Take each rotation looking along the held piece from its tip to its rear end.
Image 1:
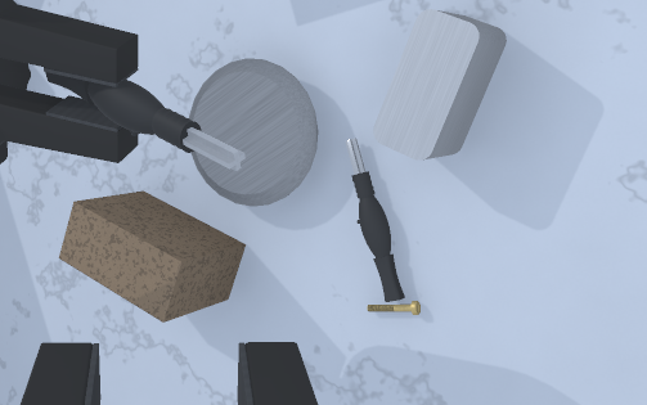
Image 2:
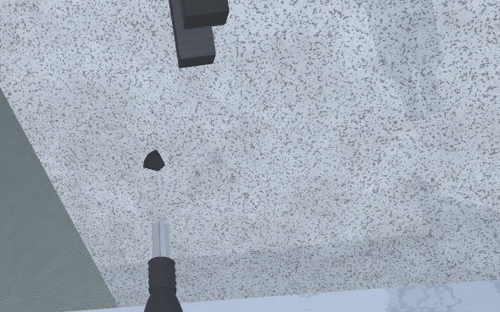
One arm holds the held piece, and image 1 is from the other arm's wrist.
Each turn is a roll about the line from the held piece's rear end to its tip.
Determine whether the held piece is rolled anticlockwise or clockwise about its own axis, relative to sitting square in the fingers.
anticlockwise
